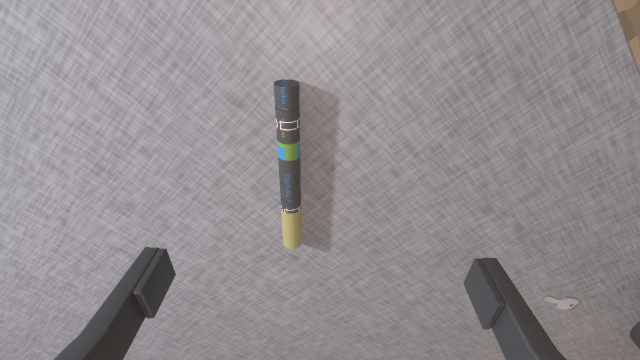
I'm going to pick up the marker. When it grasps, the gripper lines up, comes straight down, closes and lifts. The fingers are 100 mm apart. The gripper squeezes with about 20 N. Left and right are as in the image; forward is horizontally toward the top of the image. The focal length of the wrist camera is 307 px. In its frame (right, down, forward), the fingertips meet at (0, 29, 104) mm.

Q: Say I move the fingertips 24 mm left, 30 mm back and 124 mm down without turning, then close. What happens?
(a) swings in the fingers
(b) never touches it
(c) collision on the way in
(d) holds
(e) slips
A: d

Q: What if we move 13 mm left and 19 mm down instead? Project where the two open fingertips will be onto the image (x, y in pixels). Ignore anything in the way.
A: (158, 222) and (414, 230)

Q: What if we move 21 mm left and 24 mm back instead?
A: (133, 301) and (394, 310)

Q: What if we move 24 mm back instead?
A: (189, 304) and (450, 312)

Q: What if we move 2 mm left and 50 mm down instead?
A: (212, 178) and (423, 184)

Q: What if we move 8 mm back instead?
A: (178, 277) and (461, 286)

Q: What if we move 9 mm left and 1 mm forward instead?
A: (145, 259) and (441, 268)

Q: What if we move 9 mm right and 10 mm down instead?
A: (209, 240) and (483, 249)
